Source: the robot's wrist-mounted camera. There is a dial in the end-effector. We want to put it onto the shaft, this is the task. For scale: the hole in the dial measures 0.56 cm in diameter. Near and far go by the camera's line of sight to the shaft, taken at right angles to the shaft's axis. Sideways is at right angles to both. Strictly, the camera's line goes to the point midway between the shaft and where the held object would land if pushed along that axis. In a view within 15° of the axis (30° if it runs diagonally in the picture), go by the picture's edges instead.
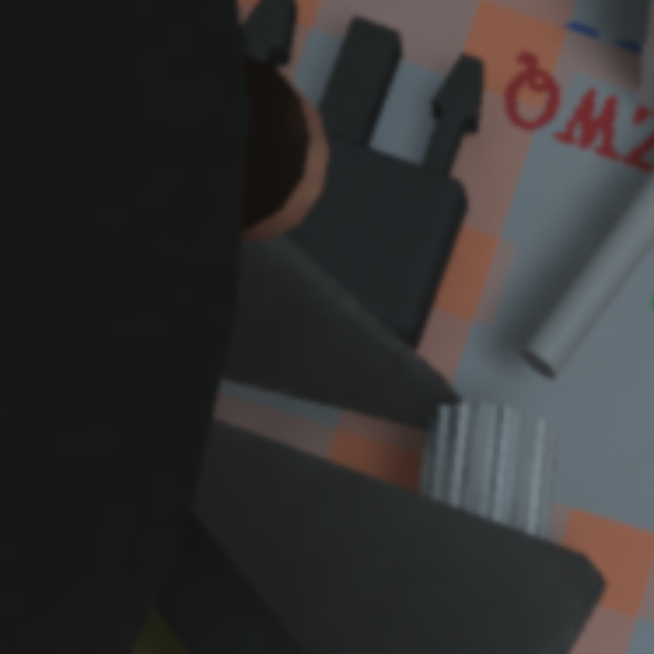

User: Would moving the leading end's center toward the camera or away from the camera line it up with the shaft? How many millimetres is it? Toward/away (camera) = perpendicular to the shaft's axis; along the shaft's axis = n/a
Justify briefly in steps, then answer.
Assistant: Leading end at x=493, y=425, shaft at x=537, y=364
Gap along the axis ≈ 9.6 mm
Pushed straight on, it lands at x=538, y=364
Its miss has a component of 0.1 px toward the camera
Scale that way ≈ 2.64 px/mm
Offset = 0.1 / 2.64 = 0.0 mm
So: 0.0 mm

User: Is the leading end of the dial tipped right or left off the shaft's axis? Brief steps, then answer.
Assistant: Leading end at x=493, y=425
10 mm back along its center line: x=485, y=506
If it were straight, that would be at x=445, y=491
The difference has a component of 41.2 px right
At about 8.63 px/mm, that's 41.2 / 8.63 = 4.8 mm
Its back end leans asin(4.8 / 10) = 29° that way, so its leading end points left
So: Left

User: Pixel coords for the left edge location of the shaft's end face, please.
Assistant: x=520, y=350

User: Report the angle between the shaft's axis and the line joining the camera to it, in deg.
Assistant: 71°
